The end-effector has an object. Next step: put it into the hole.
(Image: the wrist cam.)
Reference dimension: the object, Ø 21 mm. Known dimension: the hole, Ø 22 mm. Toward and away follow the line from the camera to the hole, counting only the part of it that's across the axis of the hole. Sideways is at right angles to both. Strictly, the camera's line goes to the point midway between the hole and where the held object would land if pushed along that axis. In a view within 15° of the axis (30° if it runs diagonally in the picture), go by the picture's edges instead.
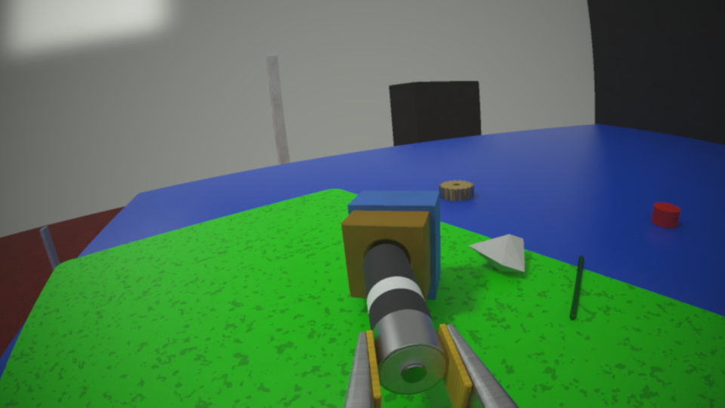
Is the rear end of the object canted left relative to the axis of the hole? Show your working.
Tip at (385, 264)
50 mm back along its center line: (402, 330)
If it were straight, that would be at (349, 332)
The difference has a component of 45.7 px right
At about 2.98 px/mm, that's 45.7 / 2.98 = 15.3 mm
Its rear end leans asin(15.3 / 50) = 18° that way, so its tip points left
Answer: no
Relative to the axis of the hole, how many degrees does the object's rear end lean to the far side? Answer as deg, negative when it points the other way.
-11
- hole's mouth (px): (387, 261)
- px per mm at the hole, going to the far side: 1.8
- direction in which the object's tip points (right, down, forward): [-0.06, -0.28, 0.96]
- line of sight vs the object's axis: 27°
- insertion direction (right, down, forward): [0.30, -0.31, 0.90]
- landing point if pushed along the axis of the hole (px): (387, 259)
